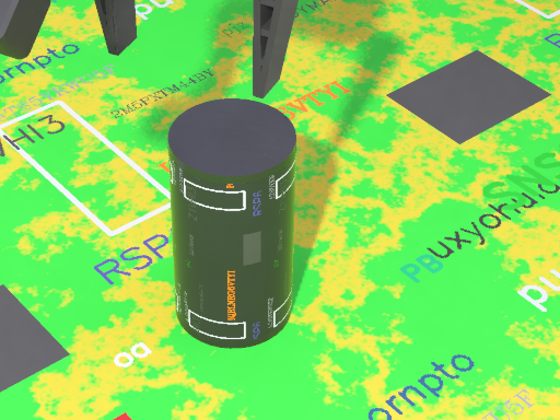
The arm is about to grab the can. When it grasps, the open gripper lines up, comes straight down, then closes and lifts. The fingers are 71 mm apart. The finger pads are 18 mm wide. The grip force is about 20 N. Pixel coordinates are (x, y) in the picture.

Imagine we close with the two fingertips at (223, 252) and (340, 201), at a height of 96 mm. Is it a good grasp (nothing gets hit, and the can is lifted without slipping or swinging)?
No
